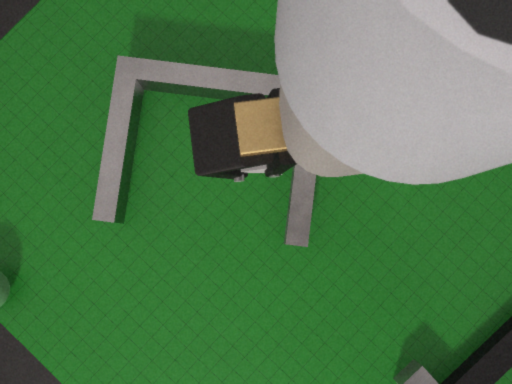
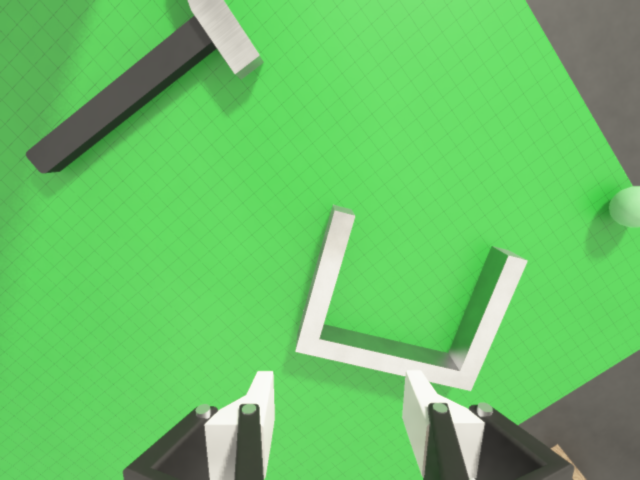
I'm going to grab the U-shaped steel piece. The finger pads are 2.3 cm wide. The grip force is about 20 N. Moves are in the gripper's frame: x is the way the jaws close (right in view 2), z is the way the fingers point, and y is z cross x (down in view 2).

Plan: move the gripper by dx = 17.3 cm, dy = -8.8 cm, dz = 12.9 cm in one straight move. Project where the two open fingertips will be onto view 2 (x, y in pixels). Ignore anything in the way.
(537, 161) and (612, 162)

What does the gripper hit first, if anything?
Nothing

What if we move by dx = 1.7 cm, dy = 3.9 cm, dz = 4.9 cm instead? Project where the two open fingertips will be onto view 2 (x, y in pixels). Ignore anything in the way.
(314, 394) and (407, 394)

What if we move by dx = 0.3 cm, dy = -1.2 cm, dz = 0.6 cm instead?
(282, 360) and (409, 359)

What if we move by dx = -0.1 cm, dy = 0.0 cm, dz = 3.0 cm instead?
(278, 354) and (387, 353)

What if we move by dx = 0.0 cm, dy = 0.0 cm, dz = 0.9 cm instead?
(276, 381) and (398, 380)
